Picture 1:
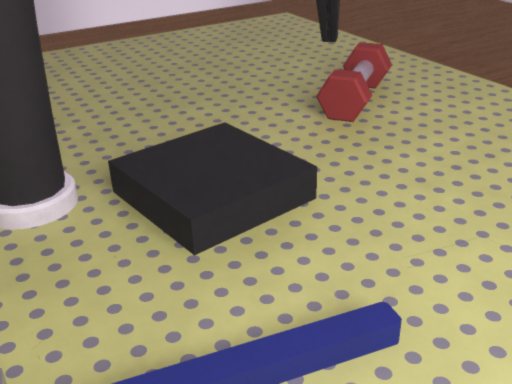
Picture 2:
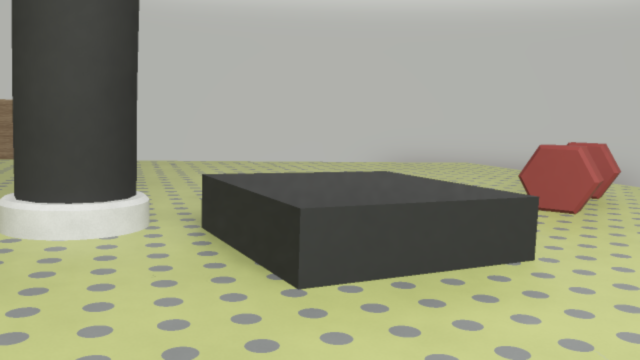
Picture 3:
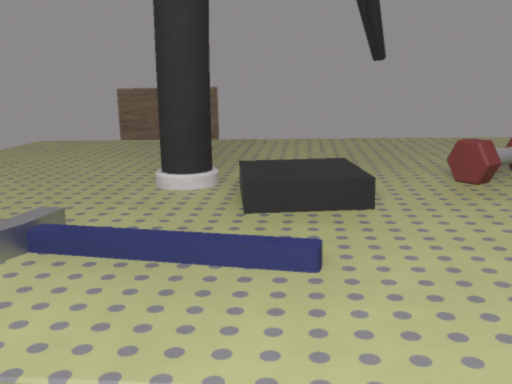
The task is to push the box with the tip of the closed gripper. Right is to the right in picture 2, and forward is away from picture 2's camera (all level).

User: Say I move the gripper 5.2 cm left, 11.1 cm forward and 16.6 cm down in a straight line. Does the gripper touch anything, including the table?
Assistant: Yes
